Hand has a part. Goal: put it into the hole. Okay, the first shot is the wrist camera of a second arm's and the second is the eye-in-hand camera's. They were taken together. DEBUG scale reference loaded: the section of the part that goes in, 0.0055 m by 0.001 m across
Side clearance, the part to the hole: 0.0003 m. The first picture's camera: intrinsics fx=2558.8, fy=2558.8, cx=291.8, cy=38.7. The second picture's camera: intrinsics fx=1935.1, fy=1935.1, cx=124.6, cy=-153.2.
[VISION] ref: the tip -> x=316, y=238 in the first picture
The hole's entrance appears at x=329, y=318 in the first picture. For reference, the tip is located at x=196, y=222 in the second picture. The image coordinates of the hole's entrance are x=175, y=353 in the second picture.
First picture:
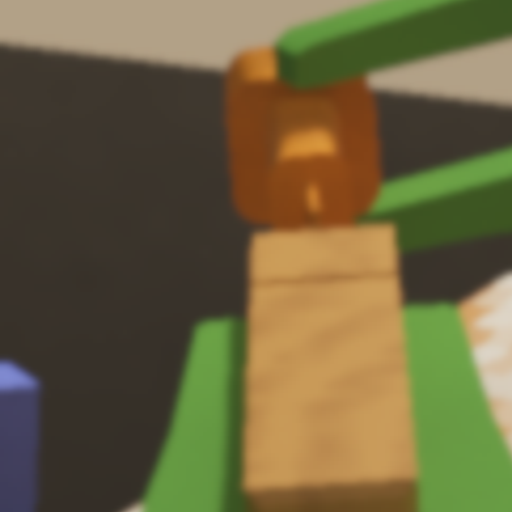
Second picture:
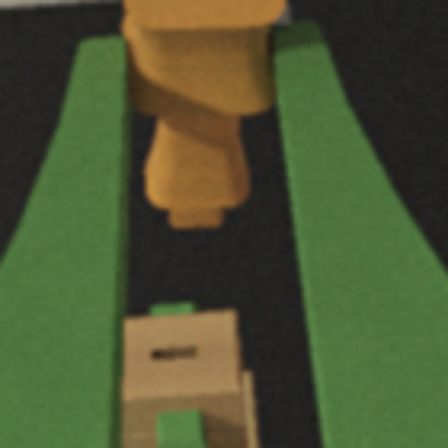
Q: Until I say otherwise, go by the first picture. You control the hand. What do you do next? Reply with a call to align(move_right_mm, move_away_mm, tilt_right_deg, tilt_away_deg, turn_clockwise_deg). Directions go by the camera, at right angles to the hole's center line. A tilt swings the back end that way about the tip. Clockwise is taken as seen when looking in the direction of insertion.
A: align(0.9, -4.3, 2, -5, 0)
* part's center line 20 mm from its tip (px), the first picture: x=307, y=173
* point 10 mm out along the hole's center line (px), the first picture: x=328, y=266
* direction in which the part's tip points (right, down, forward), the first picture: [0.03, 0.23, -0.97]
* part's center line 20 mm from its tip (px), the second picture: x=199, y=108
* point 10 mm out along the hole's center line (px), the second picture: x=168, y=310
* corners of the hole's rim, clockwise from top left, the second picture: x=149, y=349, x=200, y=345, x=200, y=357, x=150, y=361
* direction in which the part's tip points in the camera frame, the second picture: [0.01, 0.71, 0.70]
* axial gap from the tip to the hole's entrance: 26 mm
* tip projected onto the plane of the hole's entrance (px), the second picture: x=211, y=341
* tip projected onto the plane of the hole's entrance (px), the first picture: x=319, y=371
